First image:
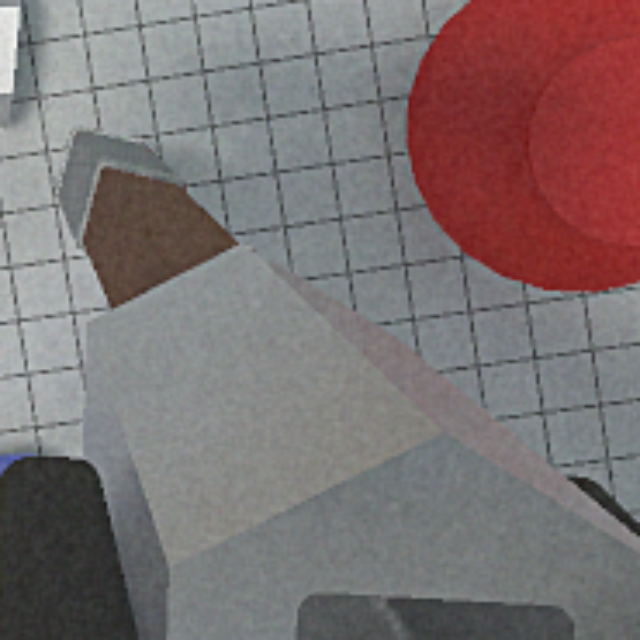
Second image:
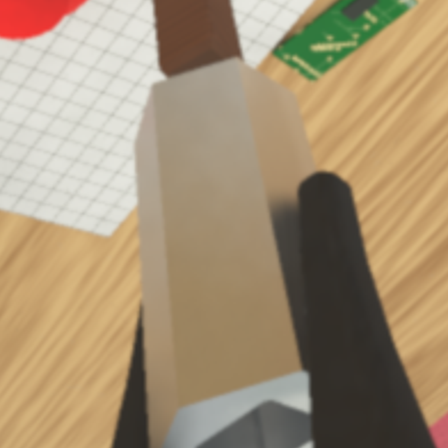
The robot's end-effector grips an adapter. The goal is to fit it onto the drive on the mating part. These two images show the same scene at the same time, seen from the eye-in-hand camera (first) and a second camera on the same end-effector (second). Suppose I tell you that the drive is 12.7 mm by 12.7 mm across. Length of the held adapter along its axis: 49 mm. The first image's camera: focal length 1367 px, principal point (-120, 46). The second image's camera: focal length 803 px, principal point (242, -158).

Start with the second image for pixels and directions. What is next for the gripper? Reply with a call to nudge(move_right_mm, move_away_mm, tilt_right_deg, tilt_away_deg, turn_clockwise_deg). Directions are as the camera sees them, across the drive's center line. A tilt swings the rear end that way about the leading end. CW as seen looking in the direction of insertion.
nudge(-0.7, 2.3, 0, 0, 12)
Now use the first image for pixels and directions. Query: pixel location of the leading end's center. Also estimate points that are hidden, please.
(235, 415)
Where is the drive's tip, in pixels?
(233, 361)
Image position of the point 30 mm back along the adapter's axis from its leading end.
(327, 564)
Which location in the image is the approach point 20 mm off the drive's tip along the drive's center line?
(281, 431)
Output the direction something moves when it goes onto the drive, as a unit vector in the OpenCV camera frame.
[0.07, -0.04, 1.00]
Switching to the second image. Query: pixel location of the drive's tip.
(204, 75)
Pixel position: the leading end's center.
(214, 117)
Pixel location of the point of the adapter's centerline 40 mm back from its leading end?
(253, 357)
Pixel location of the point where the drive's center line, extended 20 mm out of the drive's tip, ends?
(218, 165)
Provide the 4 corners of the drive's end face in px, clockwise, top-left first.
(164, 73), (212, 46), (242, 77), (196, 103)
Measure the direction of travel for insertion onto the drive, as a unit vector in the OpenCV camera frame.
[-0.16, -0.51, 0.85]
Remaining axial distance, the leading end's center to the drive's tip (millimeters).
11.9 mm
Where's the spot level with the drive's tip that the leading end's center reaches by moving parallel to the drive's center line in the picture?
(206, 66)
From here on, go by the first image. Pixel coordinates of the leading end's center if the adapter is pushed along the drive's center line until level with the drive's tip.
(211, 375)
